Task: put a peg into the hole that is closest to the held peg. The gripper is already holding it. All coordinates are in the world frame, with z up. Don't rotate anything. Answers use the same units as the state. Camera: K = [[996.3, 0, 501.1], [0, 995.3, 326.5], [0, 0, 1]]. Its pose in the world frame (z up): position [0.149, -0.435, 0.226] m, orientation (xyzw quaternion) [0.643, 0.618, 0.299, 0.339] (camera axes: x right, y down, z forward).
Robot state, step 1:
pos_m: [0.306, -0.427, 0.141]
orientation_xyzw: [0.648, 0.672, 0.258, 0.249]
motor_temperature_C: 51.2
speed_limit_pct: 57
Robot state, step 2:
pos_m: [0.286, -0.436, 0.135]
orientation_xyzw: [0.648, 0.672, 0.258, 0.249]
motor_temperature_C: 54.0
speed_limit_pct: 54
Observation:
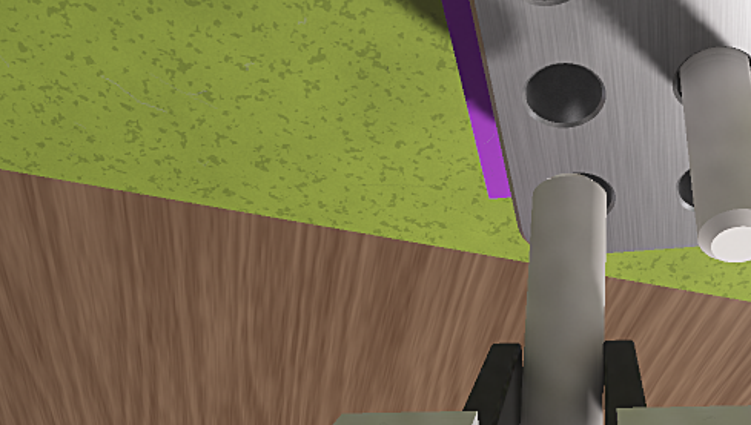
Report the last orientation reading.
[0.648, 0.672, 0.258, 0.249]

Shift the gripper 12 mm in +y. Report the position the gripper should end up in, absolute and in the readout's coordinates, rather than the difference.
[0.286, -0.424, 0.135]

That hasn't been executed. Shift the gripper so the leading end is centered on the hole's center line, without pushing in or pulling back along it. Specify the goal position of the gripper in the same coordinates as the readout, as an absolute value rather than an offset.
[0.287, -0.437, 0.135]

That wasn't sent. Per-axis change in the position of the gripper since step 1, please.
[-0.020, -0.009, -0.006]
